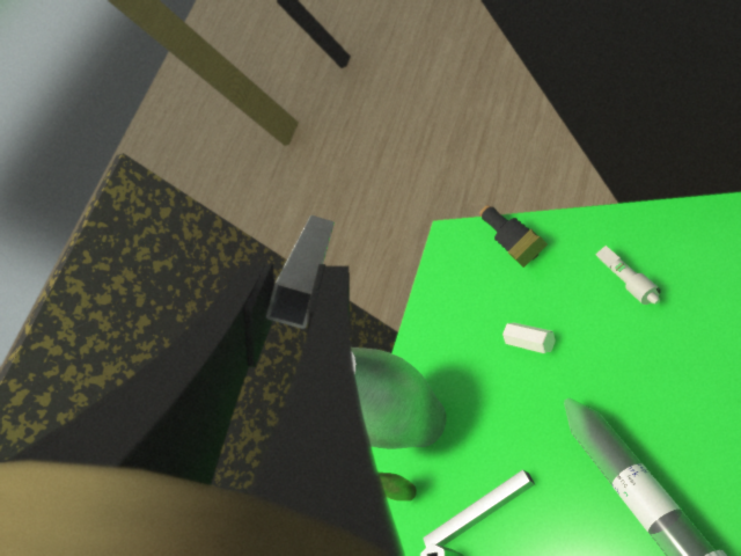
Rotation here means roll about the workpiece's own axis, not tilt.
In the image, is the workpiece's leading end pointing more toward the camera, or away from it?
away
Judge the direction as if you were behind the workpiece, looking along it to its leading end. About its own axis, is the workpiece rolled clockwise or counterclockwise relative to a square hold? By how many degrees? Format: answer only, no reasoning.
clockwise, 16°
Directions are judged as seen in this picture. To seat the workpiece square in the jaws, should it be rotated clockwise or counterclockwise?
counterclockwise
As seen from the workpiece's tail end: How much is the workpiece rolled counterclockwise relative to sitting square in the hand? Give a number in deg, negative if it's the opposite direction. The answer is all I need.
-16
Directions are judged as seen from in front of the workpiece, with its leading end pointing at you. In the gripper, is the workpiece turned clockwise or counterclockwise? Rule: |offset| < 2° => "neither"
counterclockwise
